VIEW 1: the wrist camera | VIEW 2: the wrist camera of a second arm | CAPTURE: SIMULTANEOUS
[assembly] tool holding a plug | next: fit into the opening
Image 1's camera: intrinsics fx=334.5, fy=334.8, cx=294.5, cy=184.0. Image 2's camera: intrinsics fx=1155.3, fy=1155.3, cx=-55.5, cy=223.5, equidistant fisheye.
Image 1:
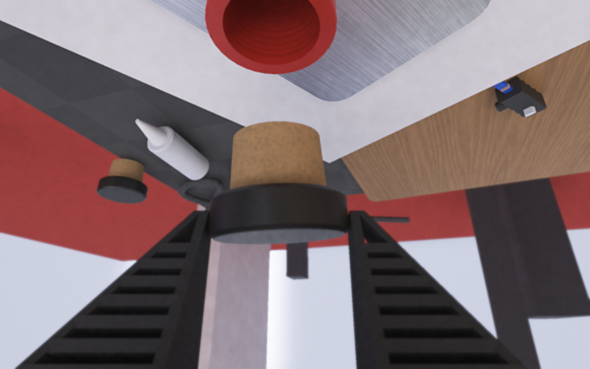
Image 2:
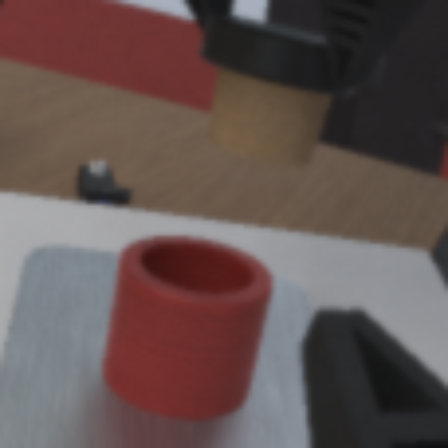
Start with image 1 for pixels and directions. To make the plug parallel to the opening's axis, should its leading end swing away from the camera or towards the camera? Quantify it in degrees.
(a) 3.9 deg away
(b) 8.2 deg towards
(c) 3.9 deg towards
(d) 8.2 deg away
d

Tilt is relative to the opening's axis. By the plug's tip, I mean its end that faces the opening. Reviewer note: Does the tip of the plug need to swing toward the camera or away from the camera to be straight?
The tip needs to swing 8.2° away from the camera.

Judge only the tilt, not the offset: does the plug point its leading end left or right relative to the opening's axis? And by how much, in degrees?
Left, 3.3 deg

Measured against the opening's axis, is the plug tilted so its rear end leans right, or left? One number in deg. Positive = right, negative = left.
3.3

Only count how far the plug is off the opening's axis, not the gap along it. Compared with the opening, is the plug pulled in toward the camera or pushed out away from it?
Pushed out

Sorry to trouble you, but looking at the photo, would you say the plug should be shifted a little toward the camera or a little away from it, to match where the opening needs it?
toward

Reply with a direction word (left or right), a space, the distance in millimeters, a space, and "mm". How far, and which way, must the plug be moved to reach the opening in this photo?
left 2.1 mm

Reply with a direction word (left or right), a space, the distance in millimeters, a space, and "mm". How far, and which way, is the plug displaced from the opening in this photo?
right 2.1 mm

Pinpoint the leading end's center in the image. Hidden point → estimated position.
(276, 140)

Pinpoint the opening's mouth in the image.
(271, 29)

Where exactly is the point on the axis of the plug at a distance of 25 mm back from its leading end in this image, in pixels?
(280, 237)

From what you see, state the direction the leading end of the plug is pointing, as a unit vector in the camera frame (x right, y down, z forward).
[-0.05, -0.97, 0.26]

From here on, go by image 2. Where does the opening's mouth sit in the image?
(197, 267)

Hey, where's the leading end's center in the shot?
(258, 150)

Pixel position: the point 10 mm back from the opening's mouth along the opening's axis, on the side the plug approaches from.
(205, 222)

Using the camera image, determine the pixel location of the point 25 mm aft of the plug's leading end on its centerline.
(286, 31)

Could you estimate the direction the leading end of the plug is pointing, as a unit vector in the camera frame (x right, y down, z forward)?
[-0.18, 0.94, 0.28]

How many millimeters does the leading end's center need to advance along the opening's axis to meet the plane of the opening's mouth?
23.4 mm

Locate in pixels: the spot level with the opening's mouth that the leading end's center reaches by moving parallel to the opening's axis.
(238, 254)

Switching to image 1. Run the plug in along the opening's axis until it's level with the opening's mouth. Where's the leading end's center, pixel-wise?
(278, 68)
